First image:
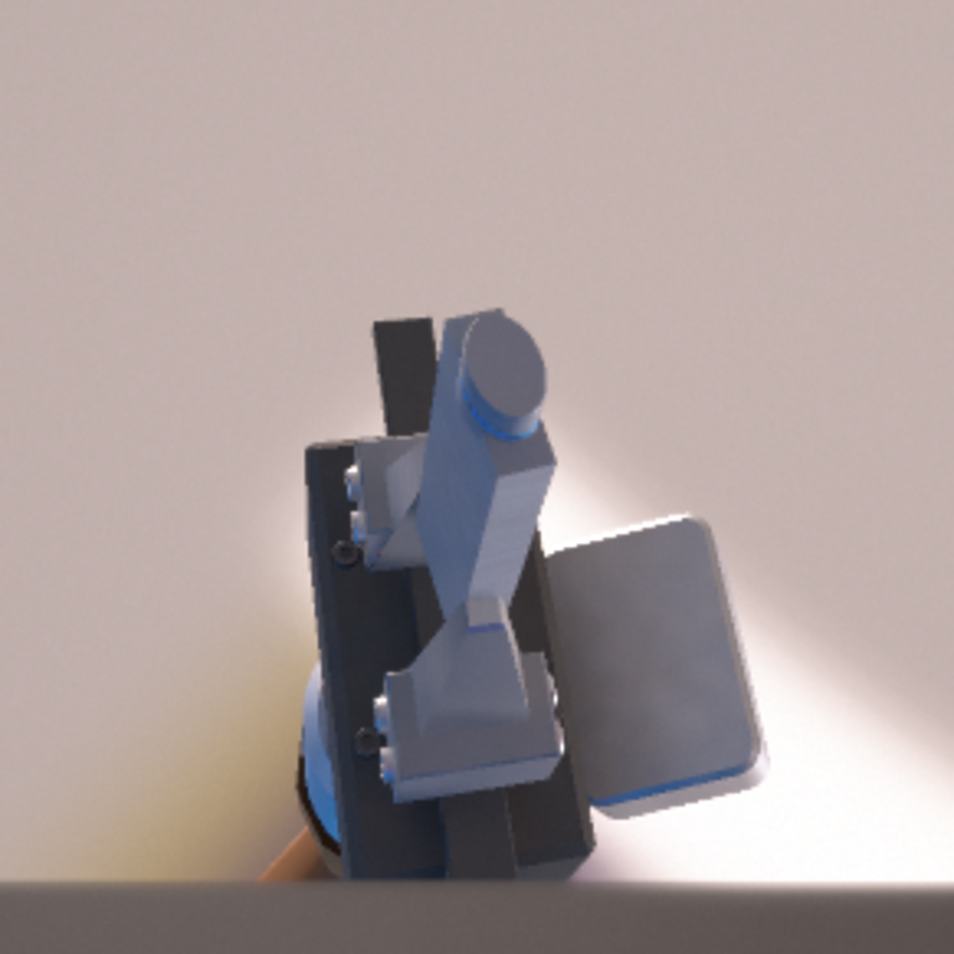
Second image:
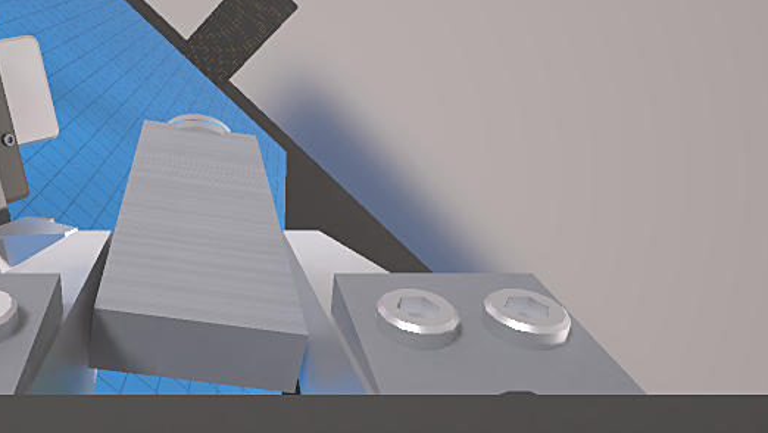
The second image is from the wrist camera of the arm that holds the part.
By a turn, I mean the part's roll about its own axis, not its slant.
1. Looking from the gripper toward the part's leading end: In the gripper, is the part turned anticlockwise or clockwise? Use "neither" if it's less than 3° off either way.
clockwise
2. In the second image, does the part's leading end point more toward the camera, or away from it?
away
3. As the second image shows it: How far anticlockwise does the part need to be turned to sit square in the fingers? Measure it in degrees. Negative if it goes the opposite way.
8
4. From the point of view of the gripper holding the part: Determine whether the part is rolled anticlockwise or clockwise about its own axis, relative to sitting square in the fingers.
clockwise
